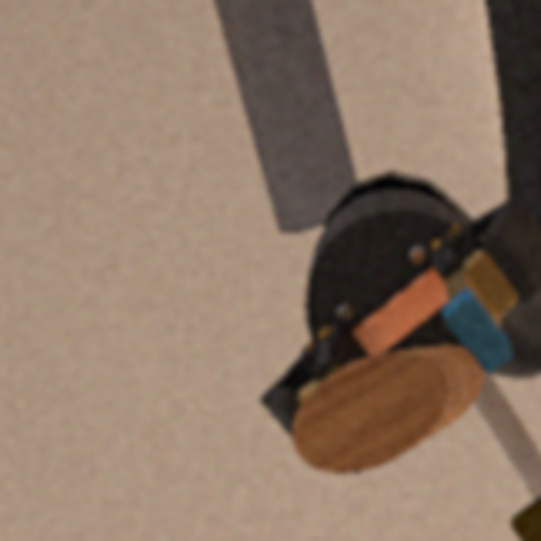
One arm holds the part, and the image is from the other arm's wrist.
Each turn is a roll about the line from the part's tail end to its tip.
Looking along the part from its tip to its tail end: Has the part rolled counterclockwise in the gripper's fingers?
no
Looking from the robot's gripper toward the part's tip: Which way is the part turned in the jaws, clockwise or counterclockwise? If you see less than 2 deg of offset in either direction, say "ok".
counterclockwise
